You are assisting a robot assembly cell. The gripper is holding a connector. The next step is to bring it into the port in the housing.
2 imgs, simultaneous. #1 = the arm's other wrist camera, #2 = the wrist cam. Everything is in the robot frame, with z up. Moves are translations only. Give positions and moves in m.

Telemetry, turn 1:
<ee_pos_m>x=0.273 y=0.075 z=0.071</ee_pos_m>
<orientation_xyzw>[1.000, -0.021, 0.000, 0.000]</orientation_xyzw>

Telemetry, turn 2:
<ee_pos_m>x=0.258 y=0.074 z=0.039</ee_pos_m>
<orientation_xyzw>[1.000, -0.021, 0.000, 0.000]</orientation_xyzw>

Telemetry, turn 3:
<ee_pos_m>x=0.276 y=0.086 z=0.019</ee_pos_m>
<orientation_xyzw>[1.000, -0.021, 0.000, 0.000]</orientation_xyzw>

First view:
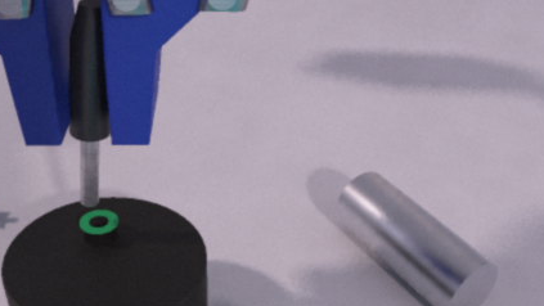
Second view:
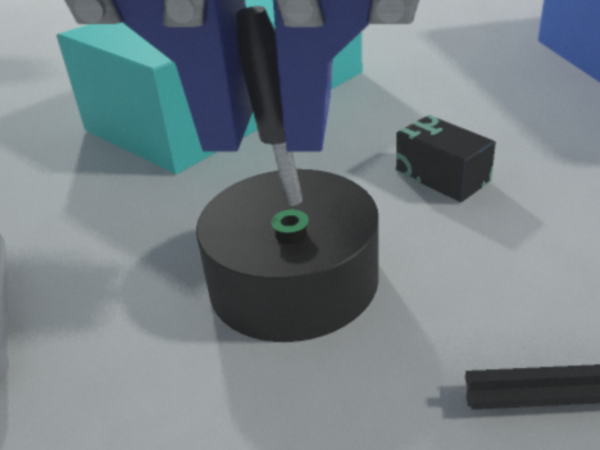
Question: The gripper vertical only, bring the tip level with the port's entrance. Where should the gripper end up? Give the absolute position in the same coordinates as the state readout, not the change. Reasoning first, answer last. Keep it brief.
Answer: Now at x=0.276 y=0.086 z=0.019
Move by x=0.000 y=0.000 z=-0.005
x: 0.276 + 0.000 = 0.276
y: 0.086 + 0.000 = 0.086
z: 0.019 - 0.005 = 0.014
Answer: x=0.276 y=0.086 z=0.014

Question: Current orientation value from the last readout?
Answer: [1.000, -0.021, 0.000, 0.000]

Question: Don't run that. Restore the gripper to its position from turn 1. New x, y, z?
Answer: x=0.273 y=0.075 z=0.071

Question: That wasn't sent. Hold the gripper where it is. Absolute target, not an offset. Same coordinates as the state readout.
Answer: x=0.276 y=0.086 z=0.019
